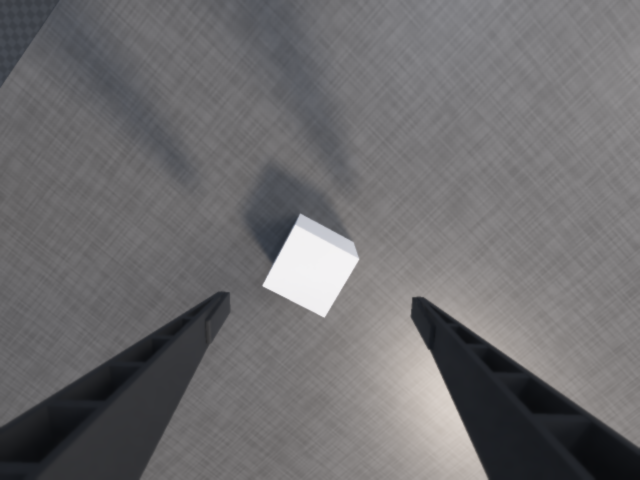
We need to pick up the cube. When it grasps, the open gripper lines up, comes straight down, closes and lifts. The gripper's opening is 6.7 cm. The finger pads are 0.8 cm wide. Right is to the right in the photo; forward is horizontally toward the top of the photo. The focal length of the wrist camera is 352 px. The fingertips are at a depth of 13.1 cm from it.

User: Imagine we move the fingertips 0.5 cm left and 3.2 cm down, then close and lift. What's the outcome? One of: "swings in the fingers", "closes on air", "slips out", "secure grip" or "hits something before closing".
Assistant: secure grip

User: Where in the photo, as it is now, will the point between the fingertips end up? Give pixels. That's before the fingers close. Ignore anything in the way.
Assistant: (311, 275)

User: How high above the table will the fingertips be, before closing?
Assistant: 1.8 cm
